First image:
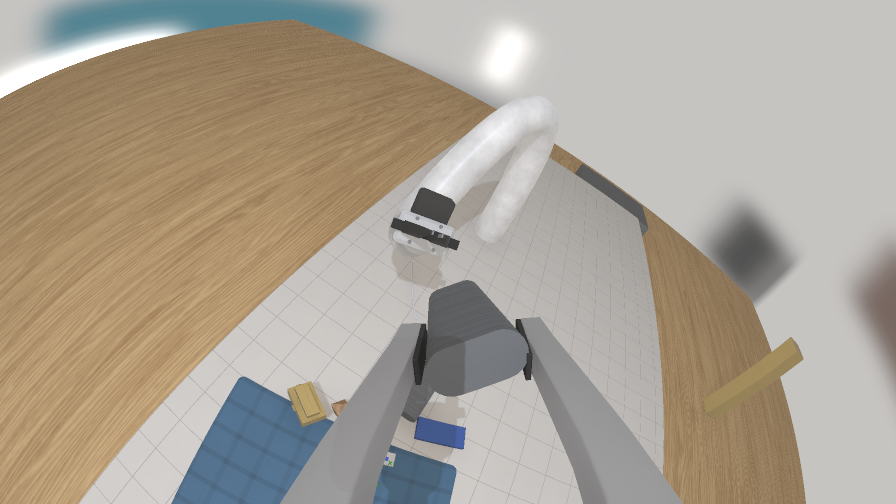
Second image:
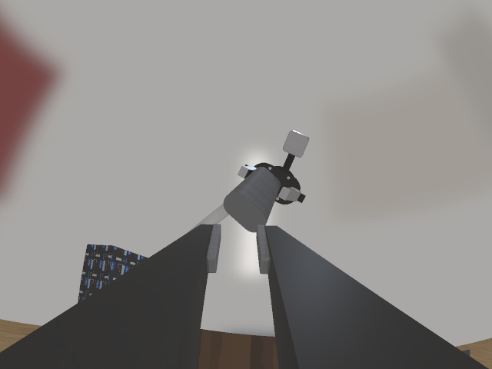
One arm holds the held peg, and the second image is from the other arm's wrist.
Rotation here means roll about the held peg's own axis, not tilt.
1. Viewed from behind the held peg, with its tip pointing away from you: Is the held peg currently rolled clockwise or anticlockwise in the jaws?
Anticlockwise

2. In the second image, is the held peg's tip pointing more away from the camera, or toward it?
Toward
